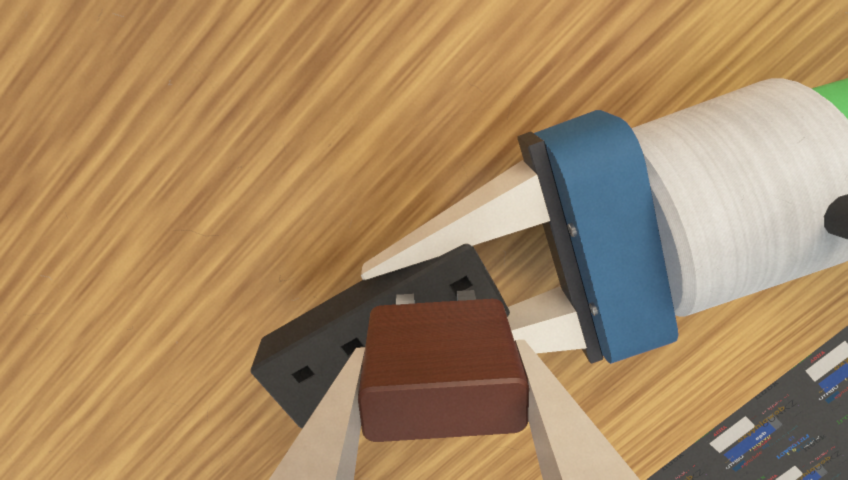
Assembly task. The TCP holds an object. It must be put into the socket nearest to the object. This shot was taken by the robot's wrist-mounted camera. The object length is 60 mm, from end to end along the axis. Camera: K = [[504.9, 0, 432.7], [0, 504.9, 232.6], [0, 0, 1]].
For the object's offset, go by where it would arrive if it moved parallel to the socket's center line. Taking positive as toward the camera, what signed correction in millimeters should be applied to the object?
-2.4 mm

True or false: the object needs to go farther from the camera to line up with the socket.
True

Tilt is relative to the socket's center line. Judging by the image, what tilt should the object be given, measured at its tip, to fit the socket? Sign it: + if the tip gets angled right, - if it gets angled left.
-5°

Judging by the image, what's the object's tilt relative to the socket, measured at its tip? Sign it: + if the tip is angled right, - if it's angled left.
5°

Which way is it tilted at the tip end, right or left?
right

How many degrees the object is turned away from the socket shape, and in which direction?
26° clockwise

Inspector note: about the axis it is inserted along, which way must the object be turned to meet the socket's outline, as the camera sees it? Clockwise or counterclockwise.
counterclockwise

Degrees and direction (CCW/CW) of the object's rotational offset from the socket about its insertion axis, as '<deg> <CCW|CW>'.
26 CW
